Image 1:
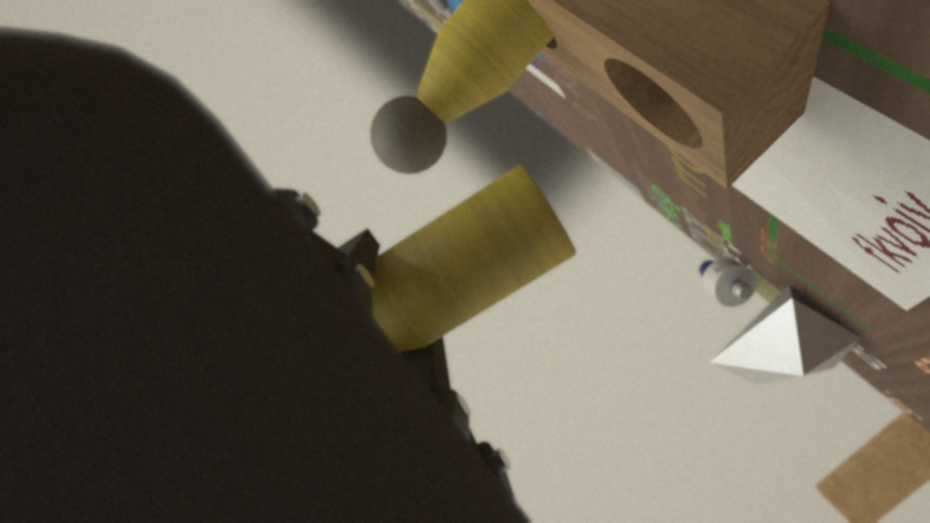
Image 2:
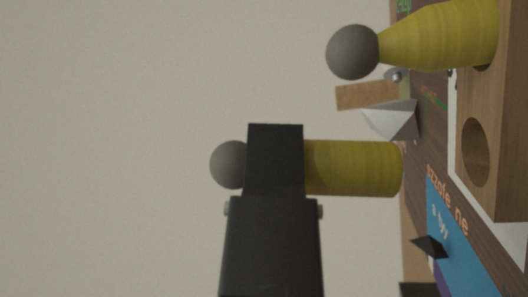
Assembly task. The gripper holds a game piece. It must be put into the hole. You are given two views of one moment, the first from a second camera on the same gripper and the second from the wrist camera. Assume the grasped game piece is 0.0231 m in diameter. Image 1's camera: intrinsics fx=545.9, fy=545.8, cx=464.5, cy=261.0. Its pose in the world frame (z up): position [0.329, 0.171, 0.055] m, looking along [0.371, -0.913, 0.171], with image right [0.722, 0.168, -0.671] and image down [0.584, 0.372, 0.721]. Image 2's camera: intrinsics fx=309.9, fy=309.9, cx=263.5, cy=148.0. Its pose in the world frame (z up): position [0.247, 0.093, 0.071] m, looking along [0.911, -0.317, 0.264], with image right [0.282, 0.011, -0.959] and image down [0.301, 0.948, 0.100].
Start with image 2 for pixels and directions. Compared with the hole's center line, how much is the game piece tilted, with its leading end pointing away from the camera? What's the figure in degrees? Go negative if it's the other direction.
14

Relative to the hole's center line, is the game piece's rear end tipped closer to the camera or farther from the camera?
Closer

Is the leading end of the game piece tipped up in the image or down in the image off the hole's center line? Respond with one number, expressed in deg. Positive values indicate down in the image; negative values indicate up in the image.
6

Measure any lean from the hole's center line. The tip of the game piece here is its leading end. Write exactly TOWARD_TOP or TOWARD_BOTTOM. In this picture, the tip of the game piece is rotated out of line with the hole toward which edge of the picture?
TOWARD_BOTTOM

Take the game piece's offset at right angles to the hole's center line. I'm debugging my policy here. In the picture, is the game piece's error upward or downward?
Downward

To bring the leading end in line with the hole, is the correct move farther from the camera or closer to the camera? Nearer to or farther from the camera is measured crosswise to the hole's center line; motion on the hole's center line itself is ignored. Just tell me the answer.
Farther

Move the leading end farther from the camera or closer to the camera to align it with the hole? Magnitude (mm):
Farther, 4 mm
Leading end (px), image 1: (548, 209)
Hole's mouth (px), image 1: (651, 104)
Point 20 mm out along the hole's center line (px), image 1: (586, 173)
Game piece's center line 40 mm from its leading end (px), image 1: (396, 304)
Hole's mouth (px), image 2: (474, 152)
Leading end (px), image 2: (391, 169)
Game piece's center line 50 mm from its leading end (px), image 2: (269, 165)
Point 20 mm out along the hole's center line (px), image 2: (419, 156)
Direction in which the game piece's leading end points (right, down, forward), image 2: [1.00, 0.03, -0.04]
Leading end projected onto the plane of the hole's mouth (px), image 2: (479, 162)
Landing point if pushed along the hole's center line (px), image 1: (654, 97)

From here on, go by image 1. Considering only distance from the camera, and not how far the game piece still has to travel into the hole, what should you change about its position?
Move it farther from the camera

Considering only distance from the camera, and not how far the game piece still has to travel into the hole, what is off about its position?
It is too close to the camera

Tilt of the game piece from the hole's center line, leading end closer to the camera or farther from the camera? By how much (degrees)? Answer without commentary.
Farther, 4°
